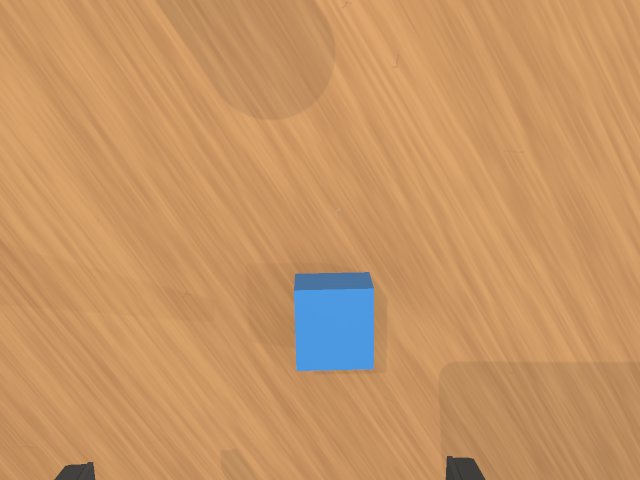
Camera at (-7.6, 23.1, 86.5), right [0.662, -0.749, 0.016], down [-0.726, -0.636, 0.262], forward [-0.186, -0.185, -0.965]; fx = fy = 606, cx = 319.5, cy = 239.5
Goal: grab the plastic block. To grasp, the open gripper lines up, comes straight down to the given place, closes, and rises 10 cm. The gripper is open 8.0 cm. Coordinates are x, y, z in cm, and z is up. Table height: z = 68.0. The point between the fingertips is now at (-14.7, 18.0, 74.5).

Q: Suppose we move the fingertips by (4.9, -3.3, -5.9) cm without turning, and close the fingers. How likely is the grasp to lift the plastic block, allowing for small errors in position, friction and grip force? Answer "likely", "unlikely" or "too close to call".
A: unlikely

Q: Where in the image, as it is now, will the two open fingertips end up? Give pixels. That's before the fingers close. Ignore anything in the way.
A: (334, 314) and (586, 310)

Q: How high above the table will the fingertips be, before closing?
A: 0.6 cm
